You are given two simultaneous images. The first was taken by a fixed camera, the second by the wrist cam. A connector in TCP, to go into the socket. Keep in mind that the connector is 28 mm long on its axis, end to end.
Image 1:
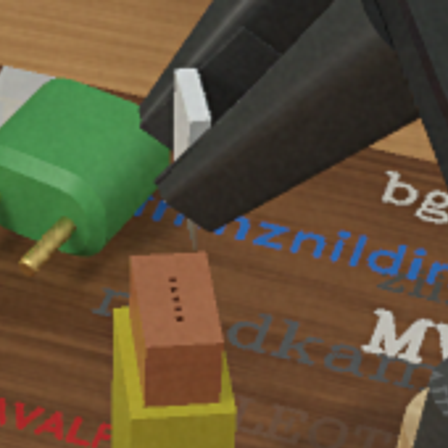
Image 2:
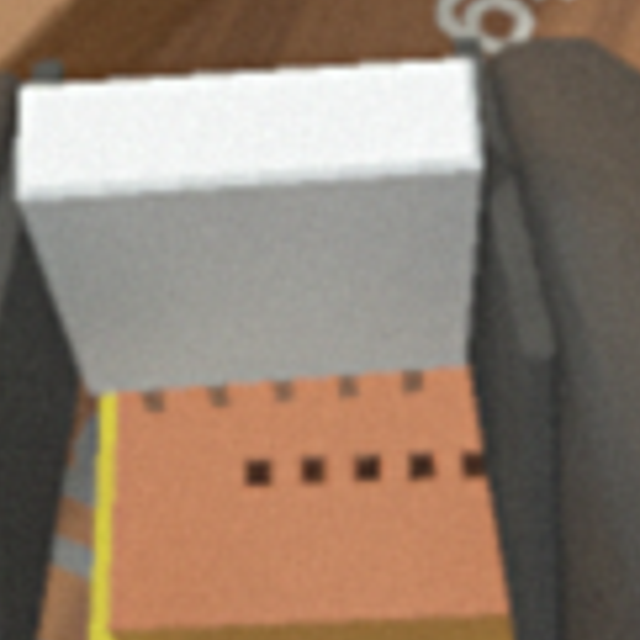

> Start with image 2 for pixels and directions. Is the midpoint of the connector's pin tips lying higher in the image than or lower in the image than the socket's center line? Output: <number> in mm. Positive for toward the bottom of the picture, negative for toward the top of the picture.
+1.5
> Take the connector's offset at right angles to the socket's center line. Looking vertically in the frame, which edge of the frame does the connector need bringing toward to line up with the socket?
The top edge
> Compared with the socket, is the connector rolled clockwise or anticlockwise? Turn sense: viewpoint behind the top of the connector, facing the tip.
Anticlockwise
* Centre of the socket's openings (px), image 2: (368, 468)
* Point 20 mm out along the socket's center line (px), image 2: (357, 343)
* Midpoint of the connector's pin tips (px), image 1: (189, 229)
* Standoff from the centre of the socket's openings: 18.1 mm
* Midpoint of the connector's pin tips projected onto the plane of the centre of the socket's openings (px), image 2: (305, 500)
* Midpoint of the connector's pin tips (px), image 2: (284, 393)
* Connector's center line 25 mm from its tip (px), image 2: (254, 158)
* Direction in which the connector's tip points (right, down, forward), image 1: [-0.03, 0.65, 0.76]
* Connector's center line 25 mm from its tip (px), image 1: (192, 107)
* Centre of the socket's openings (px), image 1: (176, 298)
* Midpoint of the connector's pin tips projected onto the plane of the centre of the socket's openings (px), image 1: (186, 309)
